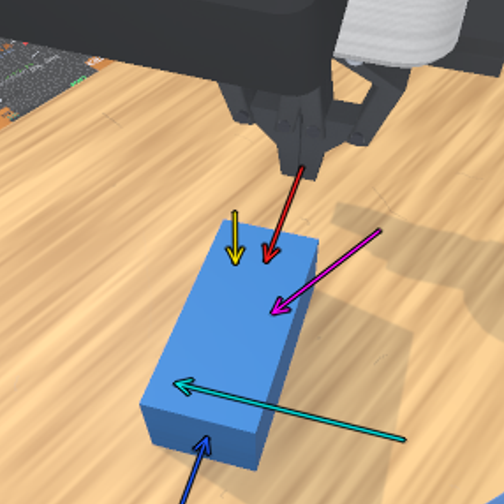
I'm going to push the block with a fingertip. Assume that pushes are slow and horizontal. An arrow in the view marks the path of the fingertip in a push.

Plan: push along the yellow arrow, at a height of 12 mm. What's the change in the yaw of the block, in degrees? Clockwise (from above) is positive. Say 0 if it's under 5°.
0

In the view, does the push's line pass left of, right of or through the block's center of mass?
Through it

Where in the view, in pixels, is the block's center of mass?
(238, 337)
